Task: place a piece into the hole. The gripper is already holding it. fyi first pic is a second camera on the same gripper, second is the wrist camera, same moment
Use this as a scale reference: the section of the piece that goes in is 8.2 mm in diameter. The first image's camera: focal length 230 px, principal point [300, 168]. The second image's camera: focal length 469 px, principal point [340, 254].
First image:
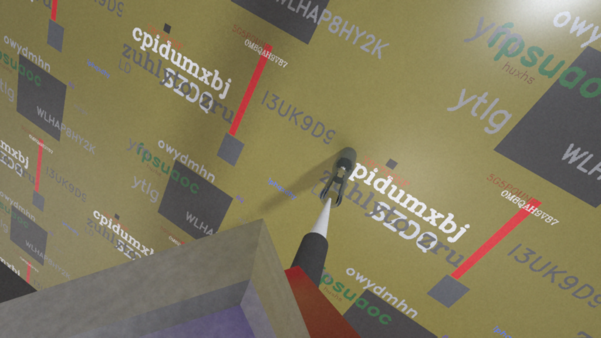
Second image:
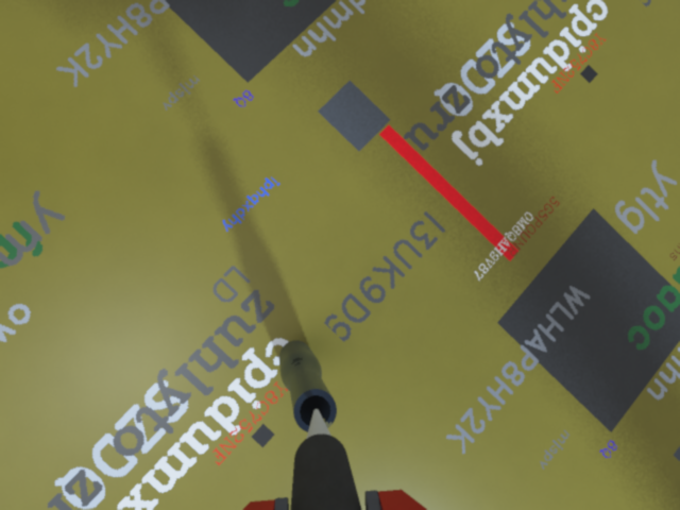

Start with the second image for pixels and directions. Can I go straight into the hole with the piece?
No. Tilt the piece's rear end 4° to the right, pivoting on its tip. Then slide it straight in.
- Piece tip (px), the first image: [329, 199]
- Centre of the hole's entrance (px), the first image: [330, 197]
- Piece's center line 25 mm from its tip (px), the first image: [322, 220]
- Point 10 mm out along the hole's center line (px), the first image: [328, 204]
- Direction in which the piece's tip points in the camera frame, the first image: [0.26, -0.30, 0.92]
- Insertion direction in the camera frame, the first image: [0.27, -0.24, 0.93]
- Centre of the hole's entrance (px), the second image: [315, 411]
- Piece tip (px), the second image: [316, 411]
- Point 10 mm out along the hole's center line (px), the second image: [318, 419]
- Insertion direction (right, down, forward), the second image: [-0.14, 0.09, 0.99]
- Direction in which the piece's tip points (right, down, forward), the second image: [-0.07, 0.10, 0.99]
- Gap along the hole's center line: 0.21 cm
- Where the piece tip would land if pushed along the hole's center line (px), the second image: [315, 410]
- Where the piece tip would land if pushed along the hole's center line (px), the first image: [330, 197]
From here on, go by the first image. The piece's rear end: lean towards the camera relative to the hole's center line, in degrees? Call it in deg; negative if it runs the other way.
-3
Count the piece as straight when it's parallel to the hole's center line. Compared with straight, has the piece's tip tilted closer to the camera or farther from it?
Closer to the camera.
